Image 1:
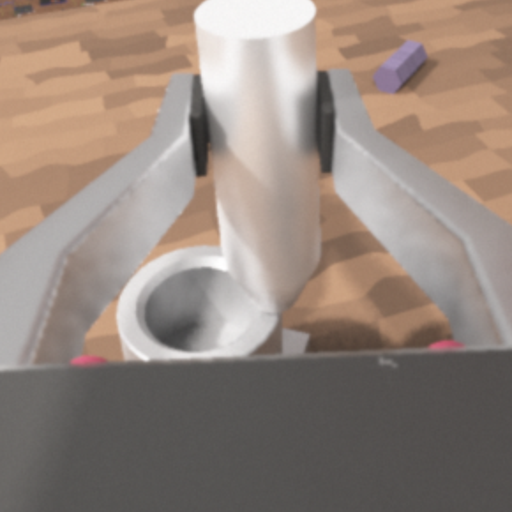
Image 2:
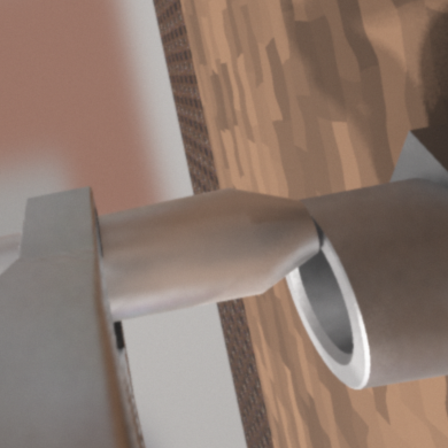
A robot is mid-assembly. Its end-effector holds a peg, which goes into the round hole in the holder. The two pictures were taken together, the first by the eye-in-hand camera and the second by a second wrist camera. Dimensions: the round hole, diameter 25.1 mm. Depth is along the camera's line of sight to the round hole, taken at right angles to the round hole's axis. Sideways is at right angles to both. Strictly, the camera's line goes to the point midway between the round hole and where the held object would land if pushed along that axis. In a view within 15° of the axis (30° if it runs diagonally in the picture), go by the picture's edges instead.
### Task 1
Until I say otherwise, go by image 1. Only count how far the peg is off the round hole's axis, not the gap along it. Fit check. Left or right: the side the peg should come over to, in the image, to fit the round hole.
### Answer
Left

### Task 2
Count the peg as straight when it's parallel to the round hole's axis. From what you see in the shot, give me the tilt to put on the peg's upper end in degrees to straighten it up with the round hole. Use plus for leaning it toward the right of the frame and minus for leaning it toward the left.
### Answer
2°

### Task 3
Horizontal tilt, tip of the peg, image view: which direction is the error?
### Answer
Right

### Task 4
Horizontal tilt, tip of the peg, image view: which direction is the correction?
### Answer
Left
